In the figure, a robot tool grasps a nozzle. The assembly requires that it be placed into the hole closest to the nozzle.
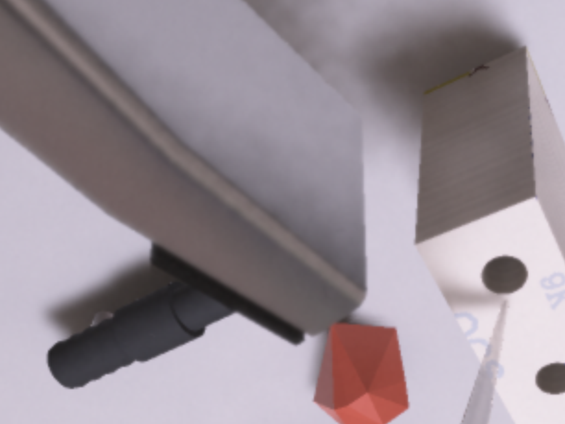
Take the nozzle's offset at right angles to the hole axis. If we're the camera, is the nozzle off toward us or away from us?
away from us
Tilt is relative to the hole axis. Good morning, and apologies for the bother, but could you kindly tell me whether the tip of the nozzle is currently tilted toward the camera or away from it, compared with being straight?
Toward
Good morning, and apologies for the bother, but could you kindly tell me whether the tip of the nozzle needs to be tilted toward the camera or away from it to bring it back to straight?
Away
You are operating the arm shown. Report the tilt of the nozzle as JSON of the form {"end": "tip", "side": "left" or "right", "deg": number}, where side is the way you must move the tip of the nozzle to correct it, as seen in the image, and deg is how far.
{"end": "tip", "side": "left", "deg": 12}
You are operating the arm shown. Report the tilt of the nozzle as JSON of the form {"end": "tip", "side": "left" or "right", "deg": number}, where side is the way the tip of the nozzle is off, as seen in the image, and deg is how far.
{"end": "tip", "side": "right", "deg": 12}
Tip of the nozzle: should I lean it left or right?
Left.
